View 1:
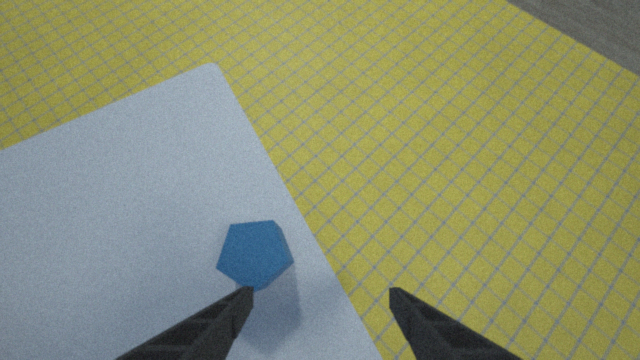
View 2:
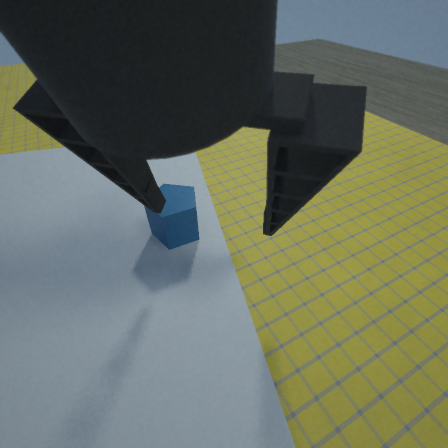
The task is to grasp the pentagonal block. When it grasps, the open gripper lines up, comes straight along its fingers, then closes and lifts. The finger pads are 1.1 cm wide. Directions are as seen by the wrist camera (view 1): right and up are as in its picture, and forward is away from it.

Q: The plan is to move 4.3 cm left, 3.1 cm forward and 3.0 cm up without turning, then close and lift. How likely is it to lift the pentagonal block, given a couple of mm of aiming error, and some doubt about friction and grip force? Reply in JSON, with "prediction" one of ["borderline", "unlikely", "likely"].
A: {"prediction": "likely"}

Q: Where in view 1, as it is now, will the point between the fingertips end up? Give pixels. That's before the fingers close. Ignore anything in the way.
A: (255, 228)

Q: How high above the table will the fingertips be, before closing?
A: 2.9 cm

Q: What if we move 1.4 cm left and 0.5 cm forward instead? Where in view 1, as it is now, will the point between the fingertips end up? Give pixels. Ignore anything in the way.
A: (295, 292)

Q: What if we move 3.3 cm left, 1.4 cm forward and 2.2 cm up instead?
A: (264, 248)

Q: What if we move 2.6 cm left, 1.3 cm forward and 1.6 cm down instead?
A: (276, 314)

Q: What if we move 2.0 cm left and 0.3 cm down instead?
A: (283, 302)

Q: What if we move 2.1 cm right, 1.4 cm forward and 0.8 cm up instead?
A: (357, 271)

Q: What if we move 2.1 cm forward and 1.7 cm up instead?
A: (321, 252)

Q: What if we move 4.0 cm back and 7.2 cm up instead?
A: (321, 152)
